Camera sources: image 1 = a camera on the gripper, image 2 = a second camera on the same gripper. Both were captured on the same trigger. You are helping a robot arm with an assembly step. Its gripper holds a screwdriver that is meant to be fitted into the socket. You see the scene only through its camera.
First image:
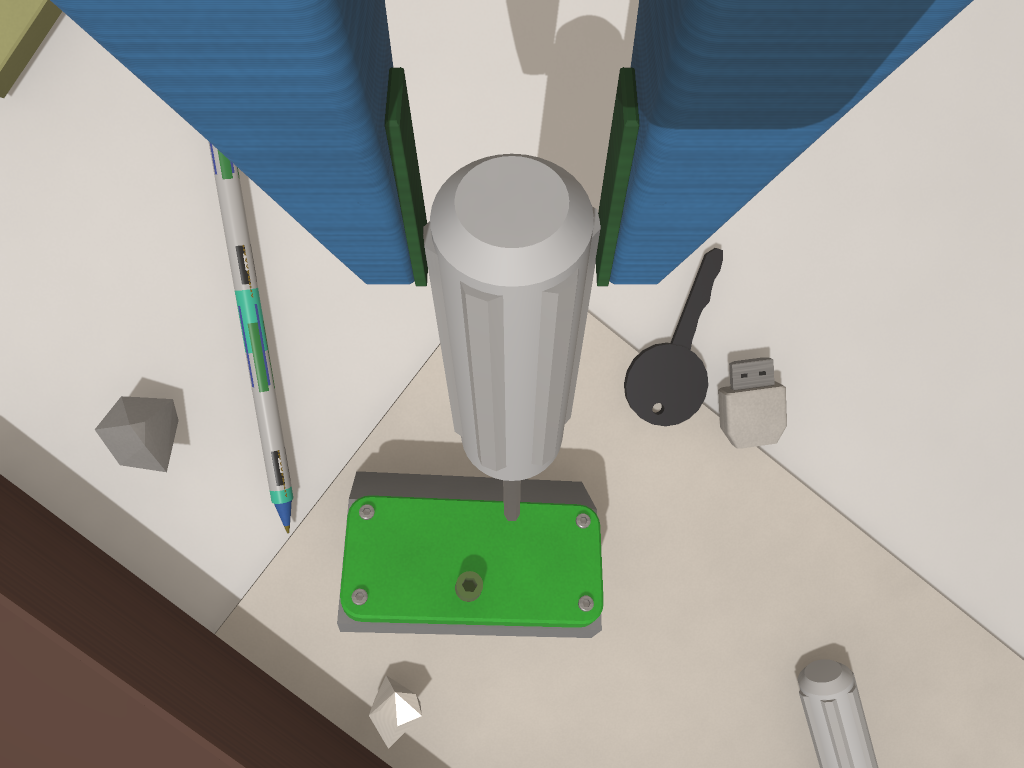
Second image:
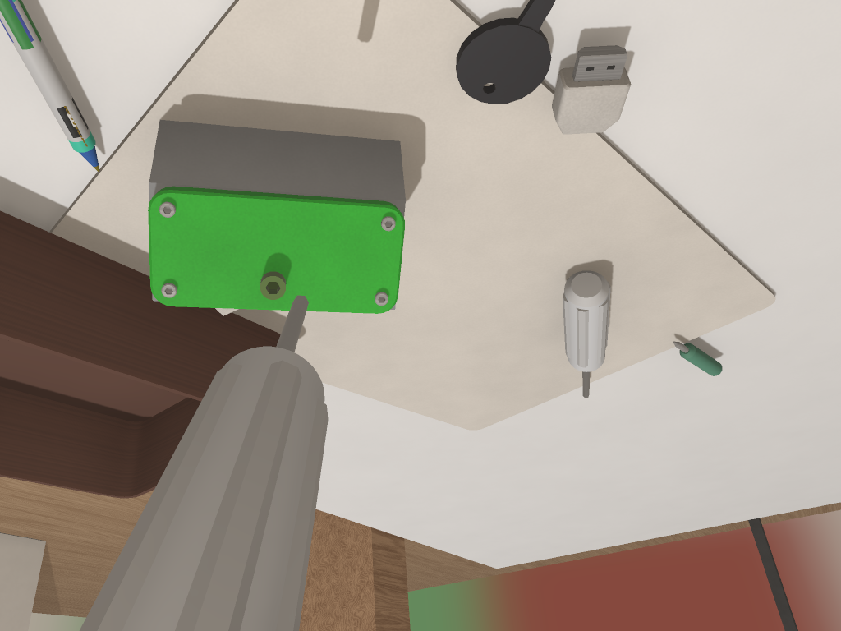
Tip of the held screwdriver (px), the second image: (301, 301)
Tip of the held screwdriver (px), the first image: (511, 514)
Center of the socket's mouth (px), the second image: (273, 288)
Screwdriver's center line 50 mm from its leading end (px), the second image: (271, 392)
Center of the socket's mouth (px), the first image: (469, 584)
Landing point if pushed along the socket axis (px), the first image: (495, 553)
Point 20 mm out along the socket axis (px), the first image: (475, 568)
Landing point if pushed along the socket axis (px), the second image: (298, 259)
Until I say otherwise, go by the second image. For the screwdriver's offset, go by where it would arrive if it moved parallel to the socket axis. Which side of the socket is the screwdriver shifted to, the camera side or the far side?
The camera side, 9 mm.
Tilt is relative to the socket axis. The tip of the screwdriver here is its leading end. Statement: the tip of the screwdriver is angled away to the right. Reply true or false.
true
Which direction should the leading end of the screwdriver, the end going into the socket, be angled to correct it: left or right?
left
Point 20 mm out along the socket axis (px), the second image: (271, 310)
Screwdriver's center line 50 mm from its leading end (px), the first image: (511, 436)
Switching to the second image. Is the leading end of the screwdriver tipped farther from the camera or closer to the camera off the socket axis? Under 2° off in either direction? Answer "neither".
neither
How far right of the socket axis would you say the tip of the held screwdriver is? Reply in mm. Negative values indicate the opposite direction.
7
